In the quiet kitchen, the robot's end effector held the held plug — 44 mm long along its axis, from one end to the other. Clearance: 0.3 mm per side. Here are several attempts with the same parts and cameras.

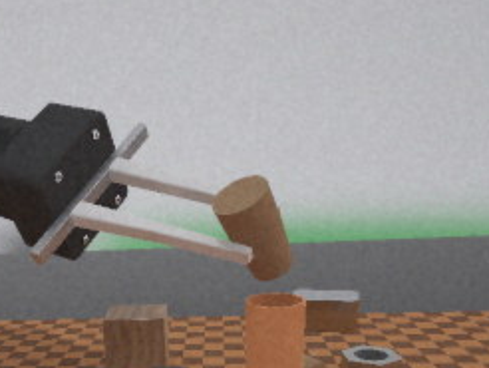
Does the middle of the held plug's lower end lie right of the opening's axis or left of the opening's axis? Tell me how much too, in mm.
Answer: 1.7 mm left

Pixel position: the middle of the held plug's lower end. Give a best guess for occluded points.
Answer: (272, 266)

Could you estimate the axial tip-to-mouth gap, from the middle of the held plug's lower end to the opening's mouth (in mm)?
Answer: 15.2

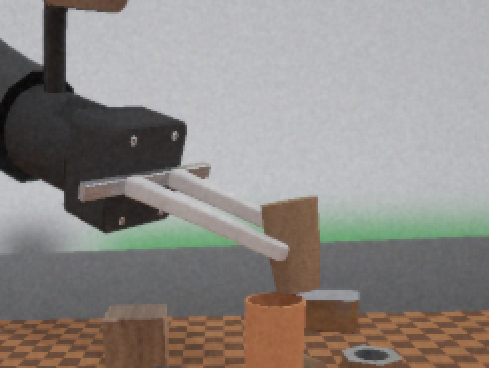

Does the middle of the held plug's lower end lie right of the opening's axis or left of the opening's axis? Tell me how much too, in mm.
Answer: 10.7 mm right

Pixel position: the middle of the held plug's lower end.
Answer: (298, 289)

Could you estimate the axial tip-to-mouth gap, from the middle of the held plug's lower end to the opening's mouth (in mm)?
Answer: 2.0

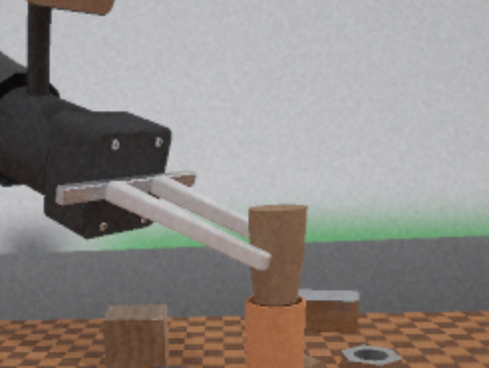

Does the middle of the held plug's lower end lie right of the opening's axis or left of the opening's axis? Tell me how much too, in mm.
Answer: 0.0 mm

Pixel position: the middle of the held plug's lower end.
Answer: (275, 299)

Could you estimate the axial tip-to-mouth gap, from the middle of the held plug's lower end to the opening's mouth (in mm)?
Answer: 0.1

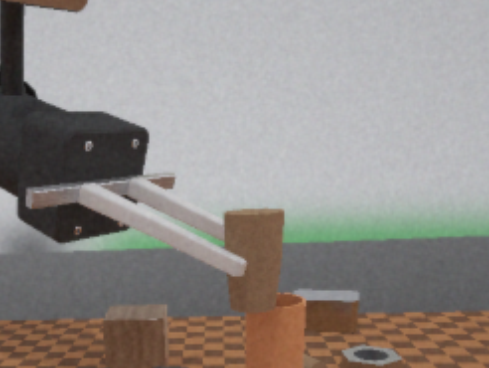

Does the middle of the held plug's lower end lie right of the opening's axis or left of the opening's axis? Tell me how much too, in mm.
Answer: 10.4 mm left

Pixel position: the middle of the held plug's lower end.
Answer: (252, 307)

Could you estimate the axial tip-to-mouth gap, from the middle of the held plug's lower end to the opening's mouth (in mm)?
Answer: 0.3

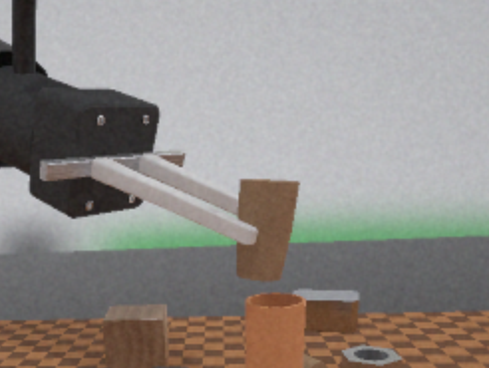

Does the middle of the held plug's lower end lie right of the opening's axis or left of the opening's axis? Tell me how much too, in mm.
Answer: 8.0 mm left

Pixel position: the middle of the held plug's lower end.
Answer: (258, 276)

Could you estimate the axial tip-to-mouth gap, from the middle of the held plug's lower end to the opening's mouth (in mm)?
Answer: 12.7
